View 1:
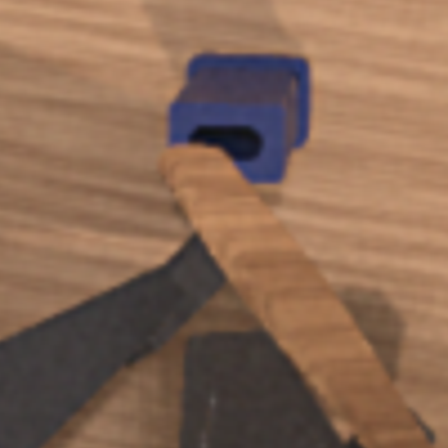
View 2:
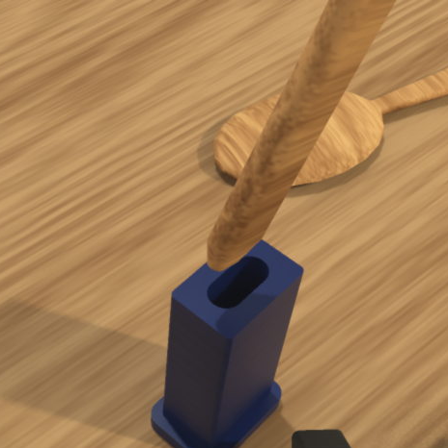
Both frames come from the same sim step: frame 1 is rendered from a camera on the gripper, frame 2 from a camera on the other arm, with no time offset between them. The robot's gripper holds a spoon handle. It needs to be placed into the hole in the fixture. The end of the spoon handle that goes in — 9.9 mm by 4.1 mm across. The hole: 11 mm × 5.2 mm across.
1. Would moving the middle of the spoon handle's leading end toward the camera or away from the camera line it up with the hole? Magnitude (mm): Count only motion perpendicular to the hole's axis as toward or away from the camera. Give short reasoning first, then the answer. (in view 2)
View 2: leading end at (223, 260), hole at (238, 281)
View 1: leading end at (185, 154), hole at (225, 142)
Let g be the gap along the axis, d the offset away from view 2's camera, and s the offset to the right in view 2
s ≈ -2.5 mm
In view 2 it looks 2.5 mm out along the axis: 0.6 g + 0.8 d + 0.01 s = 2.5
In view 1 it looks 4.1 mm out along the axis: 0.21 g - 0.84 d + 0.5 s = 4.1
Solving: g = 9.5 mm, d = -4.0 mm
Answer: 4.0 mm away
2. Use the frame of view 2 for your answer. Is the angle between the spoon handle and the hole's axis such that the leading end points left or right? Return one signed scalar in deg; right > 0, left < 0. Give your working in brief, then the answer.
Leading end at (223, 260)
30 mm back along its center line: (328, 65)
If it were straight, that would be at (249, 83)
The difference has a component of 76.1 px right
At about 9.5 px/mm, that's 76.1 / 9.5 = 8.0 mm
Its back end leans asin(8.0 / 30) = 15° that way, so its leading end points left
Answer: -15
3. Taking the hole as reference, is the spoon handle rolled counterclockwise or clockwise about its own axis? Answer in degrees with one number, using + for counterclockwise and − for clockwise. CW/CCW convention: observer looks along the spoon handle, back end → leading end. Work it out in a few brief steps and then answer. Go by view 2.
Across its leading end, its midline runs from (216, 254) to (230, 266)
Matched to the hole, that would run from (216, 254) to (230, 266)
So it's rolled about 0°
Answer: 0
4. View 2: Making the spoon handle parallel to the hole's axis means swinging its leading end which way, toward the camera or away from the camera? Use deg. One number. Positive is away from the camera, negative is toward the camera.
14
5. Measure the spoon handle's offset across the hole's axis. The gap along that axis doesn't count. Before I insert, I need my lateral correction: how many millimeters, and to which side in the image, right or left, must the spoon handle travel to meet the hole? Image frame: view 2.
2.5 mm, right
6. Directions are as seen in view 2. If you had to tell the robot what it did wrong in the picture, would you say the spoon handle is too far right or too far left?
I'd say it's too far left.
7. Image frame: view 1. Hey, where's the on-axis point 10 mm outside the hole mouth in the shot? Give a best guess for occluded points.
(218, 156)
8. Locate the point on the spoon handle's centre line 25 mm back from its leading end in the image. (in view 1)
(229, 213)
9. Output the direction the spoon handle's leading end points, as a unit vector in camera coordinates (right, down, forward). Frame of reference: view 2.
[-0.31, 0.70, 0.64]
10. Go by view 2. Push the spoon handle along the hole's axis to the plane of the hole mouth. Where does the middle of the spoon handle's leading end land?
(217, 301)
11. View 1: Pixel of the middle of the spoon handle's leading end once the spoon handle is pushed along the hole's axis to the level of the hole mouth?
(193, 142)
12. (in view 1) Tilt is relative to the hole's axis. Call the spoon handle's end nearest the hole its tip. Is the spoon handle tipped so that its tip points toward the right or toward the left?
Its tip points toward the left.
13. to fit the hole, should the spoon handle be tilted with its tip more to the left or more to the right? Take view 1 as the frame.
right
